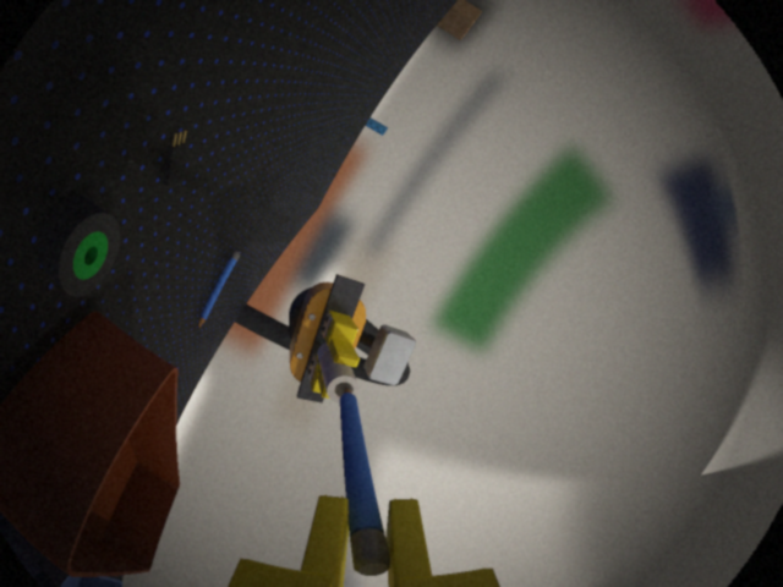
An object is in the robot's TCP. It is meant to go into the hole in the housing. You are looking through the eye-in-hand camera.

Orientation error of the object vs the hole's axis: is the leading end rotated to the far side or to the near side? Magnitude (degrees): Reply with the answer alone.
11.1° to the far side
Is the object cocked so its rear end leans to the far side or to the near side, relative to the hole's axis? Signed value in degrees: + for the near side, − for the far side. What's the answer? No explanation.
11.1
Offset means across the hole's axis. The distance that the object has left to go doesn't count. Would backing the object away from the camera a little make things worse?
No
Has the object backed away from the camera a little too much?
No
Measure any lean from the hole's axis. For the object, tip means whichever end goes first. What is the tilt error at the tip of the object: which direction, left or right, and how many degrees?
Right, 6.2°
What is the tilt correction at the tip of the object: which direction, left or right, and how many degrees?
Left, 6.2°
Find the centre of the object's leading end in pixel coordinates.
(346, 387)
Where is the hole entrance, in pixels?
(343, 390)
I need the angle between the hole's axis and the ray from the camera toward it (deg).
34.3
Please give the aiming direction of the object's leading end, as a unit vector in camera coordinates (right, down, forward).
[-0.17, -0.10, 0.98]
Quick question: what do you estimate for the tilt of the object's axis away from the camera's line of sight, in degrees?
23.6
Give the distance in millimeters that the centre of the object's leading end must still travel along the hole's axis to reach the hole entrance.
11.1 mm
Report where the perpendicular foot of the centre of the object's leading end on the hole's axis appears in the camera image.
(347, 400)
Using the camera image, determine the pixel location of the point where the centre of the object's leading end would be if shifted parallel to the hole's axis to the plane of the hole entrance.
(342, 377)
